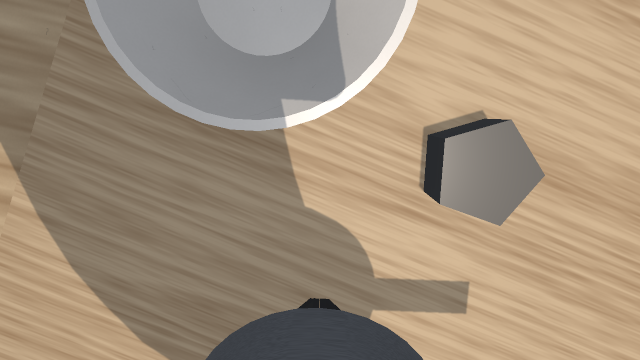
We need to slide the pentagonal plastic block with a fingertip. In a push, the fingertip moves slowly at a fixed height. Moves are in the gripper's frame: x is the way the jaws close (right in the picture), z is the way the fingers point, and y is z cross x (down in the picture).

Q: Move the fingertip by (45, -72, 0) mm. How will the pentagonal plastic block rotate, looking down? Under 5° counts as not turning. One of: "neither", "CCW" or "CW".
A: CW

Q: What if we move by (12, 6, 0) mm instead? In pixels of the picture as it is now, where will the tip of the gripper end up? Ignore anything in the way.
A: (349, 321)

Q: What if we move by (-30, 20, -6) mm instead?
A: (243, 356)
